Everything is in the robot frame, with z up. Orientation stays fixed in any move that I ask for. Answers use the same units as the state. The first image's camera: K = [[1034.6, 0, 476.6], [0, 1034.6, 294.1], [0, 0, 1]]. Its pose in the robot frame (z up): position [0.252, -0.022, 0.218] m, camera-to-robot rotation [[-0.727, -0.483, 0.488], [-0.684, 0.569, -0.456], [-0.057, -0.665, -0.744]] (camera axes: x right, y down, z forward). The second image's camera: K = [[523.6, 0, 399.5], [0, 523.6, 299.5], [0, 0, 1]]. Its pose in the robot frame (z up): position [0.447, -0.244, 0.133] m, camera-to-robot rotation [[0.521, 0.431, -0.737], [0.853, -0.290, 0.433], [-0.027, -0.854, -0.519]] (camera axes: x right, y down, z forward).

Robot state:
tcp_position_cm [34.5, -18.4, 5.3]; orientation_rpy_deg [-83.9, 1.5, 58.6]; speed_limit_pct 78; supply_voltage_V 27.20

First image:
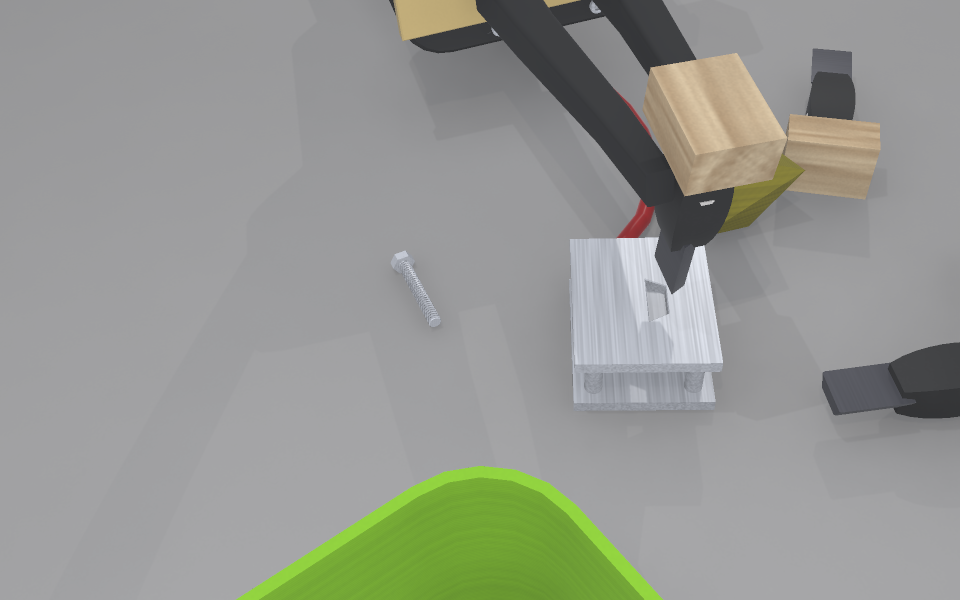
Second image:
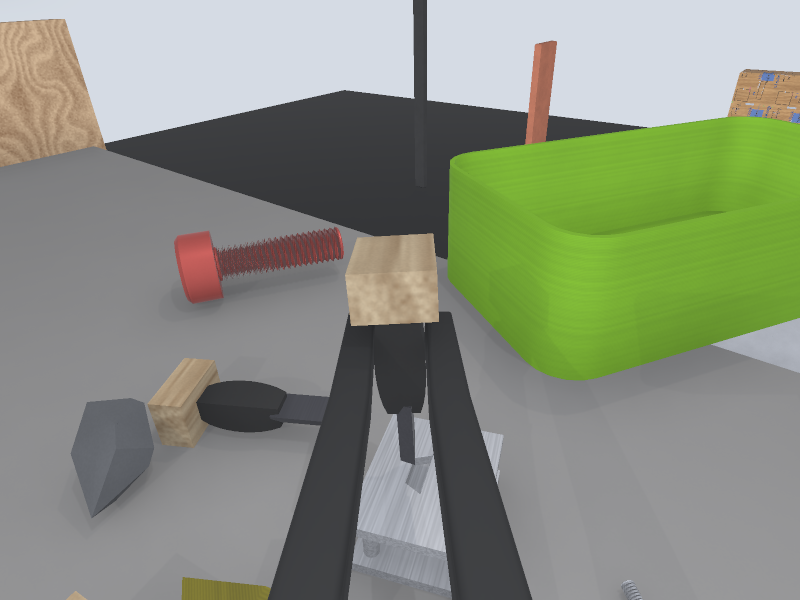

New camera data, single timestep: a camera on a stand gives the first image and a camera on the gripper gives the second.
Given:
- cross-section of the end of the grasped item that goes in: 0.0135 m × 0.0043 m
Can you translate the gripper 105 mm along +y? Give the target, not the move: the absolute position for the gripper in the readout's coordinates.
[34.5, -7.9, 5.3]

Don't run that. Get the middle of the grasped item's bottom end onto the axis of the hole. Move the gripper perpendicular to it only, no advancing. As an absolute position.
[34.7, -18.2, 5.3]

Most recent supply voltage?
27.20 V
